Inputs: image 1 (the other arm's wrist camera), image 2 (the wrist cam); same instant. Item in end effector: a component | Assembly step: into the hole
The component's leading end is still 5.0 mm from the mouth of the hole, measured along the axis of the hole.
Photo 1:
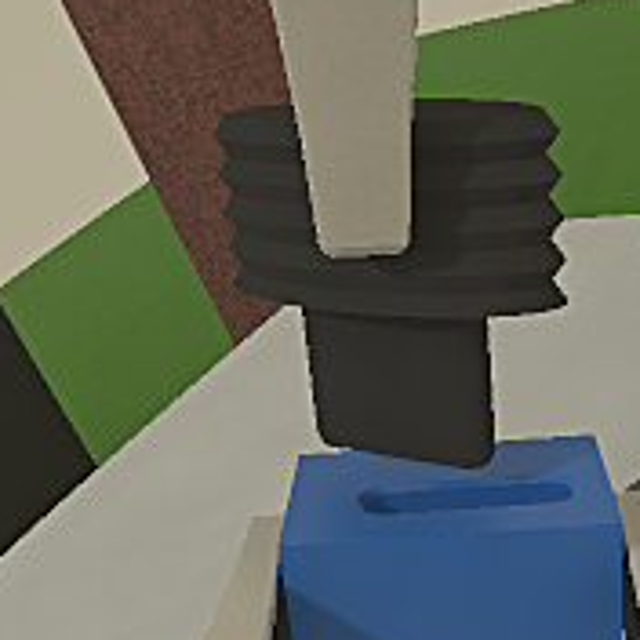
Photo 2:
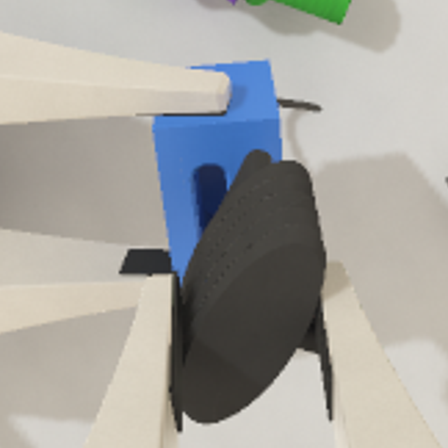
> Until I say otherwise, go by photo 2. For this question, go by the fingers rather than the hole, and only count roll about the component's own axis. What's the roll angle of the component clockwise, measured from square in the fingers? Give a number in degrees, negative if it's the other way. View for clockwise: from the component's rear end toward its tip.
28.1
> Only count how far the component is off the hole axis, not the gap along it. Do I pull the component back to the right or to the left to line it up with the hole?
left
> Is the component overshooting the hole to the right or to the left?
right
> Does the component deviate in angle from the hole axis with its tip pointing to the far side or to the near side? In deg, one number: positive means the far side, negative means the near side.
0.2
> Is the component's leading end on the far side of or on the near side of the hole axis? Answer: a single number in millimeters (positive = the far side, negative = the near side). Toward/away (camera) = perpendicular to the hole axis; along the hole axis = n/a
-9.2
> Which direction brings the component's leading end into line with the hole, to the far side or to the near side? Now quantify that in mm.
Far side, 9.2 mm
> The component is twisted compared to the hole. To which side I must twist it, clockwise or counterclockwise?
Counterclockwise
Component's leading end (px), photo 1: x=404, y=448
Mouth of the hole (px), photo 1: x=467, y=493
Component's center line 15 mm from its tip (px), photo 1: x=395, y=356
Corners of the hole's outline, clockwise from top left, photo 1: x=365, y=488, x=568, y=474, x=574, y=498, x=362, y=512
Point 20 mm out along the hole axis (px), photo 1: x=459, y=367
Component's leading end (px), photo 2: x=237, y=198
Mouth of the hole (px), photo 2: x=214, y=219
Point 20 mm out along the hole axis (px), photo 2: x=216, y=268
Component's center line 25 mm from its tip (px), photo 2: x=241, y=260
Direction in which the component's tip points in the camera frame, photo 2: [-0.05, -0.55, 0.83]
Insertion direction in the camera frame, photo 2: [-0.06, -0.56, 0.83]
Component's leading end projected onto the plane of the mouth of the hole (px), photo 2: x=237, y=186
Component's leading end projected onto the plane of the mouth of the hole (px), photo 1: x=407, y=478
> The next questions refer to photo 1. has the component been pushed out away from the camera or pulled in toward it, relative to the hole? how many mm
pushed out away from the camera, 6.6 mm
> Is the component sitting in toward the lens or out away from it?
out
